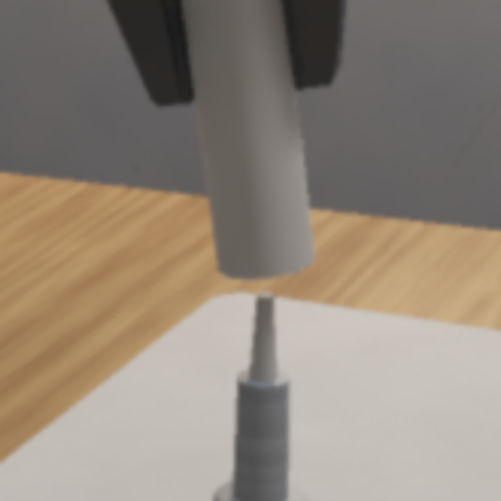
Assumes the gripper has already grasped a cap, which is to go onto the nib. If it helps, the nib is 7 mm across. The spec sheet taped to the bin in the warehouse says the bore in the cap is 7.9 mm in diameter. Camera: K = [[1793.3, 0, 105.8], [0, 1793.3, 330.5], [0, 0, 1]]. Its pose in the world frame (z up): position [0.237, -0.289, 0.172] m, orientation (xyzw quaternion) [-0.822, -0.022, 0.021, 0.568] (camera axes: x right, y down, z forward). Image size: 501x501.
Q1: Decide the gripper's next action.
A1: Swing the cap's rear end 7.9 degrees to the right, pivoting on its leading end. Then slide it straight on.
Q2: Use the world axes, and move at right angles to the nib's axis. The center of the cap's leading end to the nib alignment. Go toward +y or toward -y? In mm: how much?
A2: 0 mm
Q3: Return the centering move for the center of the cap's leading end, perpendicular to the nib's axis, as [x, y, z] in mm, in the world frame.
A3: [0.0, 0.1, 0.0]
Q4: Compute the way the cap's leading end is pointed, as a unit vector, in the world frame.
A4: [0.14, -0.02, -0.99]
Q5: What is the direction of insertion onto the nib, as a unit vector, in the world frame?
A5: [0.00, 0.00, -1.00]
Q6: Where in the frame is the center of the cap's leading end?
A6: (266,265)
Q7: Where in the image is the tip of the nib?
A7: (265,294)
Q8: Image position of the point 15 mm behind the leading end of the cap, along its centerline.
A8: (250,140)
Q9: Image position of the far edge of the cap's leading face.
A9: (266,250)
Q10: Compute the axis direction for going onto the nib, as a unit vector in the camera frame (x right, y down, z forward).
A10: [0.01, 0.94, 0.35]
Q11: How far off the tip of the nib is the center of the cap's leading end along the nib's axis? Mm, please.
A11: 4 mm
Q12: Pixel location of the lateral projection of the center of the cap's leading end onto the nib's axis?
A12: (265,265)
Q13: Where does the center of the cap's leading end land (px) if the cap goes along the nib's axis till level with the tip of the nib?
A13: (265,294)
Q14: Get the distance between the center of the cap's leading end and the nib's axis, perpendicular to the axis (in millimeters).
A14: 0
